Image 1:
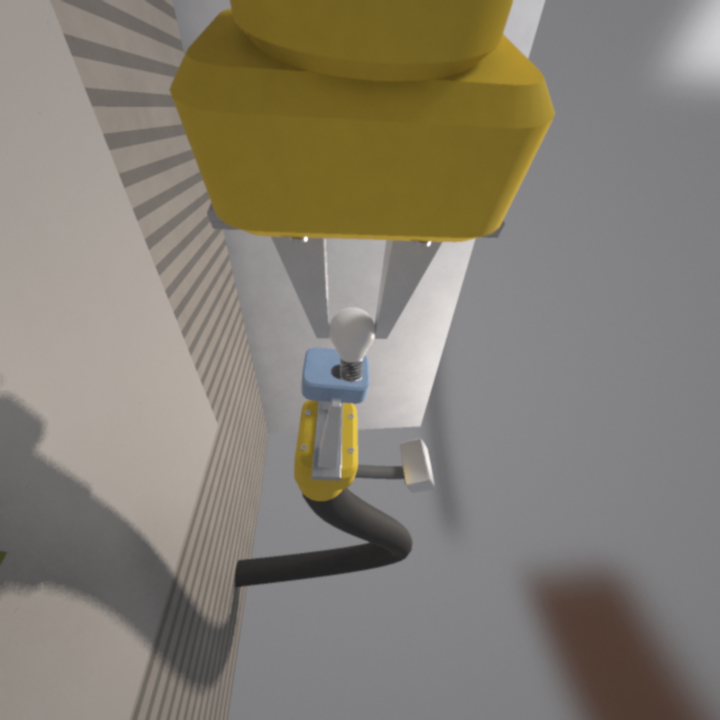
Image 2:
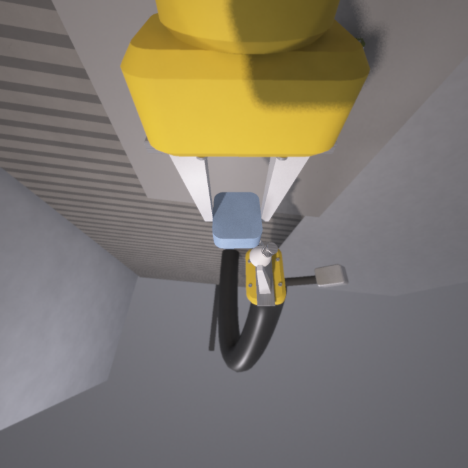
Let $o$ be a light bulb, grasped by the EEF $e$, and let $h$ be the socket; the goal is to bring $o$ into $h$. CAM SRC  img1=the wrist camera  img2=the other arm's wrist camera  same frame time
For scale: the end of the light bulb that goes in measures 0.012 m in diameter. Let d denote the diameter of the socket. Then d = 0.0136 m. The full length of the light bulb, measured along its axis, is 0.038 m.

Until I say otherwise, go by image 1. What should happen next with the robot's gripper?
Swing the light bulb's tail end 8° right and 18° to the near side, pivoting on its leading end. Move the light bulb 7 mm left and 30 mm to the far side. Then push it straight in.
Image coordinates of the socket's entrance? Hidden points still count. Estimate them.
(340, 371)
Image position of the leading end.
(351, 377)
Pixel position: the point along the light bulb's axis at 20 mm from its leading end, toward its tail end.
(351, 342)
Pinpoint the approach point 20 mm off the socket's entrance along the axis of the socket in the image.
(344, 350)
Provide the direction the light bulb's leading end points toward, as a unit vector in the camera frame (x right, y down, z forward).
[-0.03, 0.90, 0.44]
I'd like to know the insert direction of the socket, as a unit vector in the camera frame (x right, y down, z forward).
[-0.16, 0.70, 0.70]
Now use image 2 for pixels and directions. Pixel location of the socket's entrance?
(242, 228)
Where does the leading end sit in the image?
(272, 247)
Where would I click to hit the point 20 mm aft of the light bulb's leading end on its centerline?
(263, 254)
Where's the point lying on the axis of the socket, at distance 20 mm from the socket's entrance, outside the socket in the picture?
(241, 240)
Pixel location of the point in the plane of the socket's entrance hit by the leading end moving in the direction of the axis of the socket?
(279, 230)
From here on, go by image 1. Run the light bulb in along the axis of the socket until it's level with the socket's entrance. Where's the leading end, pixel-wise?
(344, 409)
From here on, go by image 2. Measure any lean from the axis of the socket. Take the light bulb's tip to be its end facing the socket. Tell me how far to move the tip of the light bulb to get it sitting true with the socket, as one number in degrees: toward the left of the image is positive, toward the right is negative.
20°
